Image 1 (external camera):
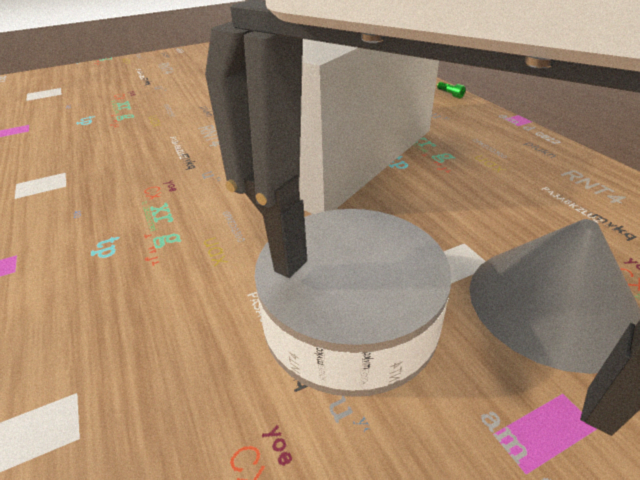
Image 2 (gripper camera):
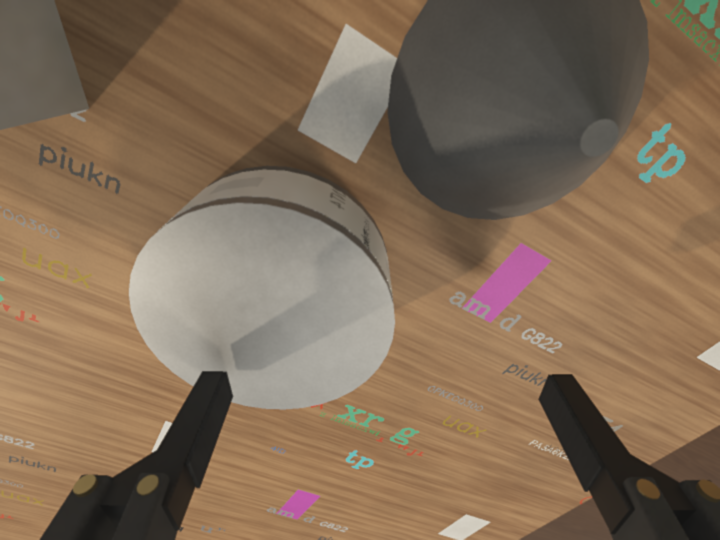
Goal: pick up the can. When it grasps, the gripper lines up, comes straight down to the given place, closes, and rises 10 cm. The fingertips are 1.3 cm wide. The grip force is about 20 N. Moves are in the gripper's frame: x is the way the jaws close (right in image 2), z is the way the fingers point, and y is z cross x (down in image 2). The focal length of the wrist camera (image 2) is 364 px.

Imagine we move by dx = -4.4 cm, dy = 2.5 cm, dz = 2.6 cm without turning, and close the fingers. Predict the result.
A finger catches its edge, and pushes it aside.
